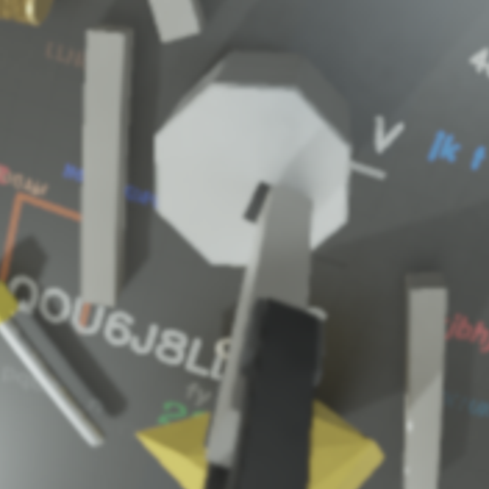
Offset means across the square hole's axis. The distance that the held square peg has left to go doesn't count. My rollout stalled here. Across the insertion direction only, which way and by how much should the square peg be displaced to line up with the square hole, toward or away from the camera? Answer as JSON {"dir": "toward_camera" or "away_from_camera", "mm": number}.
{"dir": "away_from_camera", "mm": 1.3}
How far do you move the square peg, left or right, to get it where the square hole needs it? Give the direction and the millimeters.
3.8 mm left
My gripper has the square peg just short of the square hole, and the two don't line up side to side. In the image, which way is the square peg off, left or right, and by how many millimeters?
Right, 3.8 mm
